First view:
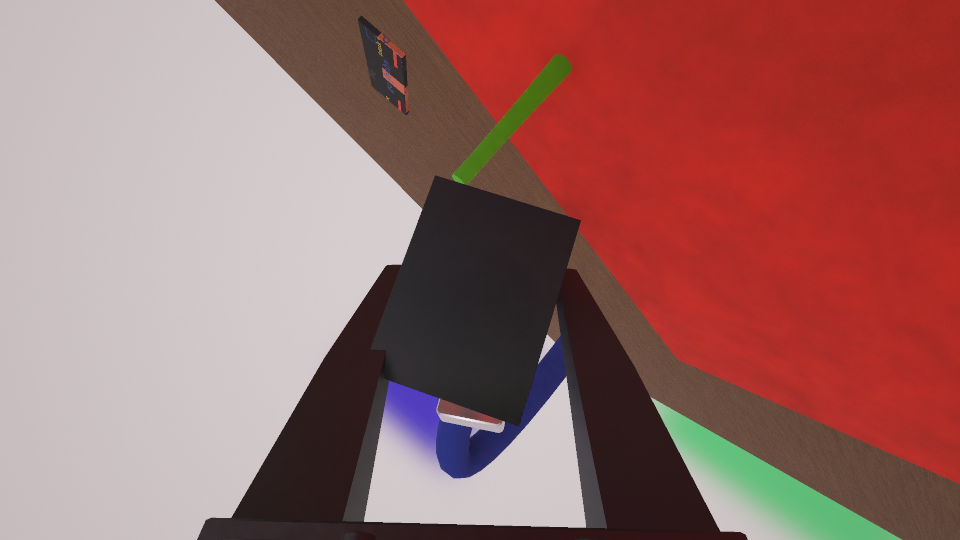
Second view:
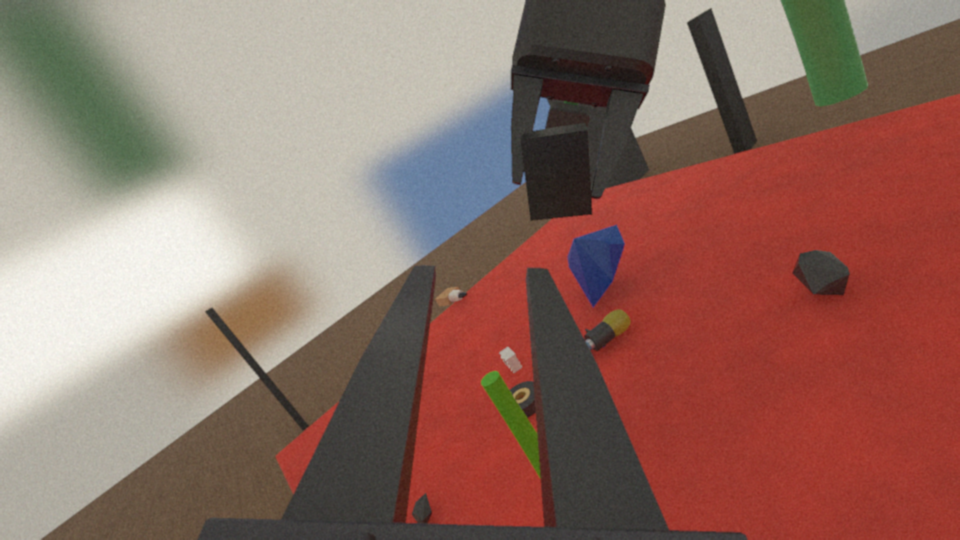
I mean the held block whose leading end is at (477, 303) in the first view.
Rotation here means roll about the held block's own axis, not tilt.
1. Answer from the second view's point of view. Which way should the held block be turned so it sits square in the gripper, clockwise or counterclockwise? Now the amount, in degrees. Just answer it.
17.2 deg clockwise
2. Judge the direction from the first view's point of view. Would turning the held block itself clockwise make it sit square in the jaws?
No
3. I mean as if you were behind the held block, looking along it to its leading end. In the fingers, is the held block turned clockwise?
Yes
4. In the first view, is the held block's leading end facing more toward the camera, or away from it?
Away
